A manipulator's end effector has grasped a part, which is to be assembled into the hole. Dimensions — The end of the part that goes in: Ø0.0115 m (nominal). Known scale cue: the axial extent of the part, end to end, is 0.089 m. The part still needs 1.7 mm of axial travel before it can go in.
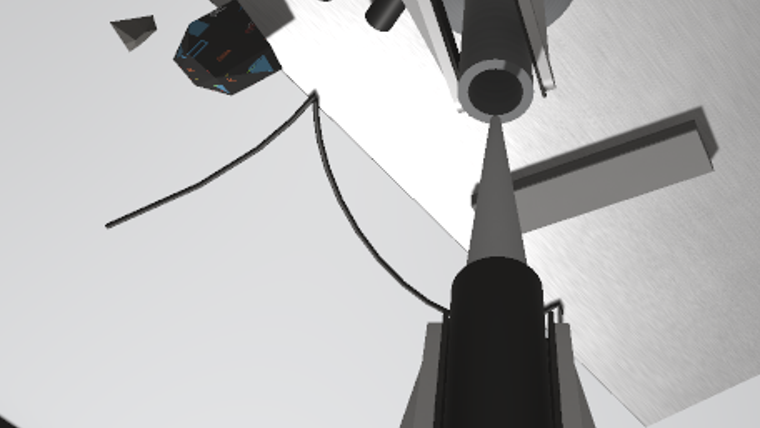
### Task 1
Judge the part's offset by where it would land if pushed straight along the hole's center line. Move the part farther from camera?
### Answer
No
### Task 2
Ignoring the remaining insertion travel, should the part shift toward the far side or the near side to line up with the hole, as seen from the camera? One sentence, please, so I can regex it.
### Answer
It should shift toward the near side.
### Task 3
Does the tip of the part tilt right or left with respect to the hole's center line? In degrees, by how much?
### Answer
Left, 1°
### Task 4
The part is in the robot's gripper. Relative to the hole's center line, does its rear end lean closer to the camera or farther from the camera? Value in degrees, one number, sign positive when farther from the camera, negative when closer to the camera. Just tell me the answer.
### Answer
-1
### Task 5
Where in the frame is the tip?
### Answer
[495, 119]
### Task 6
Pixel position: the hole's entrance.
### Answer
[495, 92]
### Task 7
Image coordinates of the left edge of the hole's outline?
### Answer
[467, 92]
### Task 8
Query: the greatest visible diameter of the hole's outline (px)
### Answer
55 px
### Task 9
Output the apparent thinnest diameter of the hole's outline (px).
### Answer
46 px
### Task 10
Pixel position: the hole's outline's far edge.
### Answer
[495, 115]
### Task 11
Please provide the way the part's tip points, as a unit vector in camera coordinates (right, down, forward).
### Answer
[-0.01, -0.45, 0.89]
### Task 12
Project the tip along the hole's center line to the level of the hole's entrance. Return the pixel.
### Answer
[495, 115]
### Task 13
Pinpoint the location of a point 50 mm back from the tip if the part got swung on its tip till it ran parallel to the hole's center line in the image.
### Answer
[493, 287]
